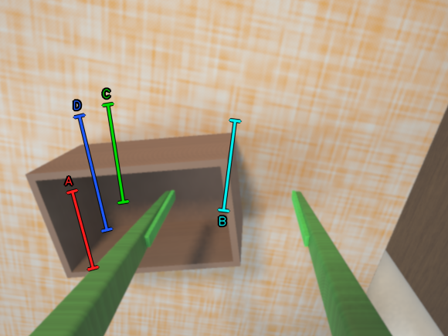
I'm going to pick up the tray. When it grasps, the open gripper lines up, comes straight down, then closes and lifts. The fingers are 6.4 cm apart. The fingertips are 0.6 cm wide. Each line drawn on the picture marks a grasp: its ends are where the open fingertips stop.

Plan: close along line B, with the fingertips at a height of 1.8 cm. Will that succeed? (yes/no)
yes
